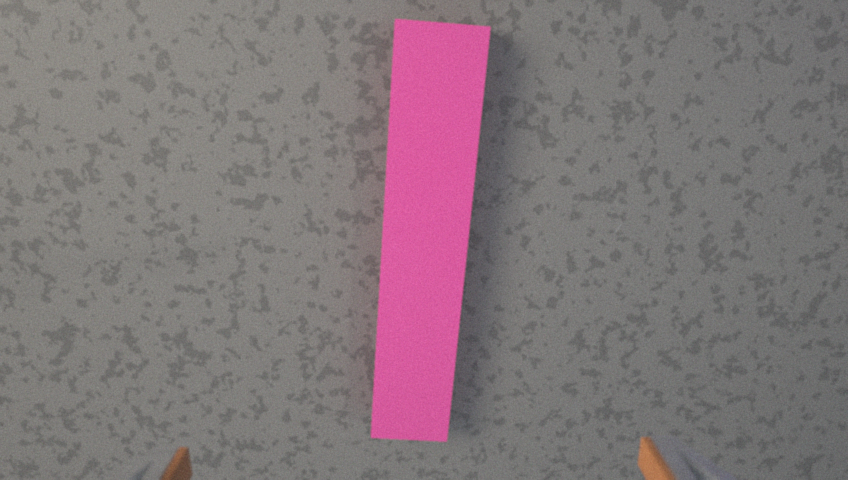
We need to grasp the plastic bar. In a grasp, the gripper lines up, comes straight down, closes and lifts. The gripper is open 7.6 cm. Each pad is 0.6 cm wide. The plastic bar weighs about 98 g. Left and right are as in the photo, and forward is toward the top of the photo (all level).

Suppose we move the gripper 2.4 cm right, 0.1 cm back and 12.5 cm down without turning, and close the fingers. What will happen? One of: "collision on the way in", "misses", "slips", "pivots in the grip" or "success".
misses

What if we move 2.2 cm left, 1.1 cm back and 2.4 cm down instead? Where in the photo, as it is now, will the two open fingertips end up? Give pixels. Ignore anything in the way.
(133, 430) and (490, 423)

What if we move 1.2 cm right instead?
(260, 458) and (705, 448)

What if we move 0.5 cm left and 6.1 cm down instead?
(254, 308) and (537, 303)
